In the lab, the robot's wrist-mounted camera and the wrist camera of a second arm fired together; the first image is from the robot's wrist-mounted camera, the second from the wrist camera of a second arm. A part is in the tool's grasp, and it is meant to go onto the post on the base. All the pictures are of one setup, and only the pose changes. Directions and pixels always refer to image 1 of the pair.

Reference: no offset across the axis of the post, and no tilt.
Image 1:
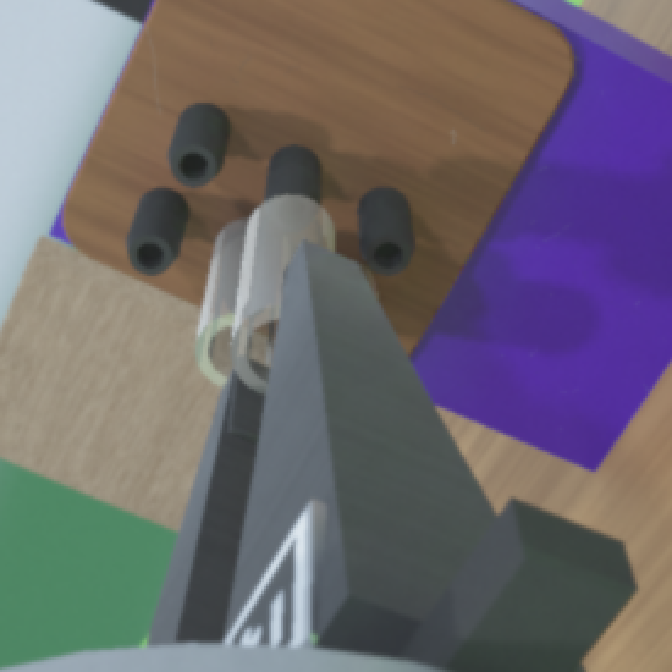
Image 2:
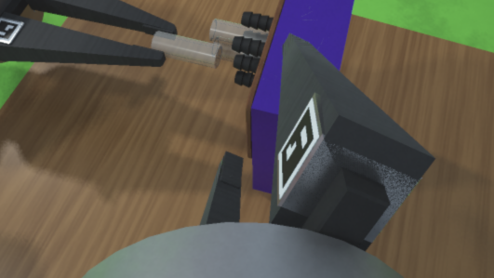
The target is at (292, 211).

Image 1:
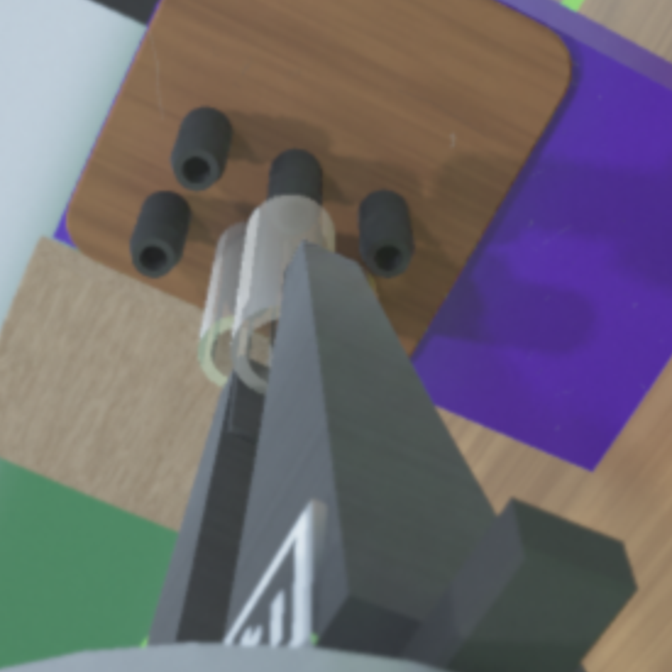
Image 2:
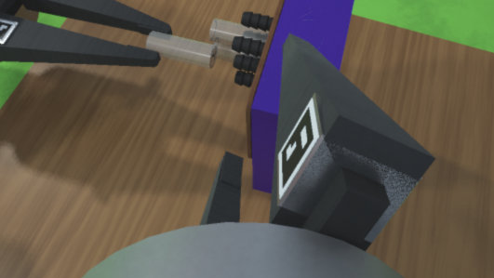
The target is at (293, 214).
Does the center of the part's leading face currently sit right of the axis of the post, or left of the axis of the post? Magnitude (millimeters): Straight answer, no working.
Left, 0.3 mm
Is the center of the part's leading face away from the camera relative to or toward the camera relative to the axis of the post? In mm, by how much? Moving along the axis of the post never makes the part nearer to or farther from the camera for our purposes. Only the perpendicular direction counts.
Toward, 1.8 mm
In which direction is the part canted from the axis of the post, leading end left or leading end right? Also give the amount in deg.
0°
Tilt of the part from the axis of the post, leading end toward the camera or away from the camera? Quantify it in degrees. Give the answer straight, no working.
0°
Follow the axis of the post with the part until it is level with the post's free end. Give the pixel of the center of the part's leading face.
(292, 205)
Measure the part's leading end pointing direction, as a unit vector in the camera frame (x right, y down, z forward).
[0.00, -0.40, 0.92]
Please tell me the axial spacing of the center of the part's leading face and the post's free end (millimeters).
13.6 mm

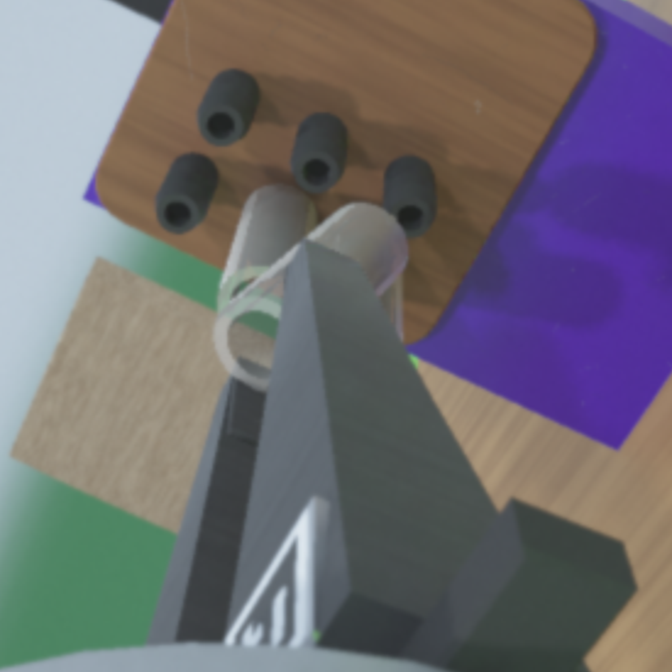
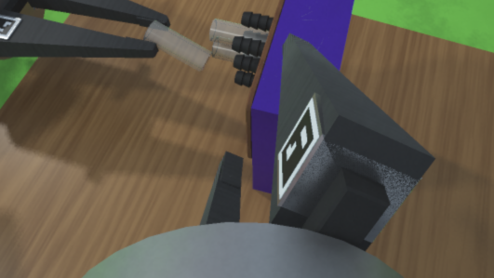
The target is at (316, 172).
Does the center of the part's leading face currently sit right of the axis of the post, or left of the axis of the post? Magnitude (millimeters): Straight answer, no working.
Right, 10.4 mm
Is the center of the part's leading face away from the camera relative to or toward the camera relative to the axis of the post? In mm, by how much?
Away, 5.0 mm
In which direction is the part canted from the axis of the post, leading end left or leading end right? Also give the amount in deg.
Right, 20°
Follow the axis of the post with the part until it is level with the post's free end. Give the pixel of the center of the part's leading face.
(368, 203)
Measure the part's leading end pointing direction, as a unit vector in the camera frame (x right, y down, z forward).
[0.39, -0.33, 0.86]
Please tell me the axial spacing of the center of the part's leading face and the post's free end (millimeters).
20.5 mm
